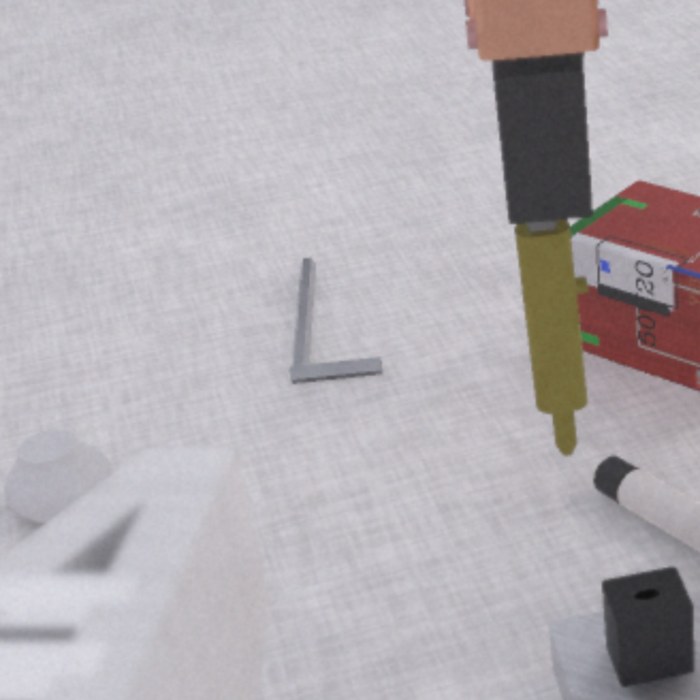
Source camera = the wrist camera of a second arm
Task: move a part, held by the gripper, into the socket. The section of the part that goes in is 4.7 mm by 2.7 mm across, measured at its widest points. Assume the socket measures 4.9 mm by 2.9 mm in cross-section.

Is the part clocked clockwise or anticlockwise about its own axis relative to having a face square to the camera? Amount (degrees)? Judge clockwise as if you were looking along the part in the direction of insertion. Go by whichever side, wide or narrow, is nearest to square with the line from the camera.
Can't tell exactly from this view: somewhere between 6.0° clockwise and 25.0° anticlockwise. I'd look again from closer, or from another side.
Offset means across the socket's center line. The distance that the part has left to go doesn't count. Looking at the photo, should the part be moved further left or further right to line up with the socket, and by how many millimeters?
Further right, 13.8 mm
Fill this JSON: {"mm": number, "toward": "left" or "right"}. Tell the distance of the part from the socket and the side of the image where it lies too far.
{"mm": 13.8, "toward": "left"}
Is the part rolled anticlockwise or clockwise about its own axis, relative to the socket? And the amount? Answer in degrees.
Can't tell exactly from this view: probably between 25.0° clockwise and 6.0° anticlockwise. I'd look again from closer, or from another side.
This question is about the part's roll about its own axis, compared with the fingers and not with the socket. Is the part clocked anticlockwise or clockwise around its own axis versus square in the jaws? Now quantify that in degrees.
Can't tell exactly from this view: somewhere between 7.0° clockwise and 24.0° anticlockwise. I'd look again from closer, or from another side.
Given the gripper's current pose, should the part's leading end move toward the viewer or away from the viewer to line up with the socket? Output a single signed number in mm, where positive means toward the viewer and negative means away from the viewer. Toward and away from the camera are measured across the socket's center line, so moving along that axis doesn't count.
+46.1
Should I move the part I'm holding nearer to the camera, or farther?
I should move it nearer.
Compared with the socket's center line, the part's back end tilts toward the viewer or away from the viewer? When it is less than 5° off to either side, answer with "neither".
away
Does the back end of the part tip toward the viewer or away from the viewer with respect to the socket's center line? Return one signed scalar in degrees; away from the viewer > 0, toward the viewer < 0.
+6.7
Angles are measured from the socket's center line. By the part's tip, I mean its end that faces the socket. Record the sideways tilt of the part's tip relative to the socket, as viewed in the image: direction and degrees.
Right, 1.6°
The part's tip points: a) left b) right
b
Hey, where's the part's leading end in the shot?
(567, 454)
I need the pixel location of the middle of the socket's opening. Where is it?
(646, 594)
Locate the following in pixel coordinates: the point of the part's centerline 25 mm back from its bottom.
(555, 347)
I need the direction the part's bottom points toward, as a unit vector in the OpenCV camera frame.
[0.08, 0.85, 0.53]
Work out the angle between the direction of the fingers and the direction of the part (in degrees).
6.9°
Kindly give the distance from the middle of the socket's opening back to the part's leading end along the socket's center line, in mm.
0.2 mm
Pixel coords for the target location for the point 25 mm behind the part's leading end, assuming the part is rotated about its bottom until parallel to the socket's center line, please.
(559, 353)
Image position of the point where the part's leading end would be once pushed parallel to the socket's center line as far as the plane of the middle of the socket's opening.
(567, 455)
